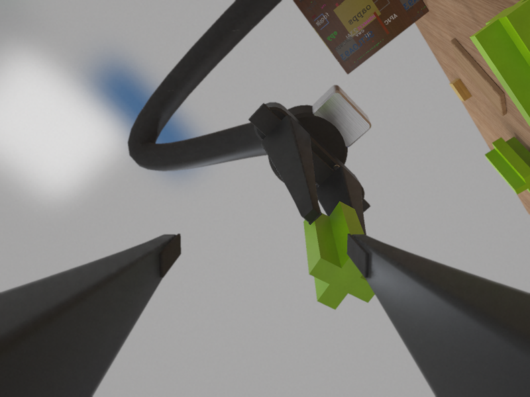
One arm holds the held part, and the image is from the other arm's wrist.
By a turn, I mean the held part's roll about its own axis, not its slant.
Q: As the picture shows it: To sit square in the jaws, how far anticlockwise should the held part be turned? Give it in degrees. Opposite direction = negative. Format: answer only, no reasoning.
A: -15

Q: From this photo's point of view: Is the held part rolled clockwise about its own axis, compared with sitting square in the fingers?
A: No
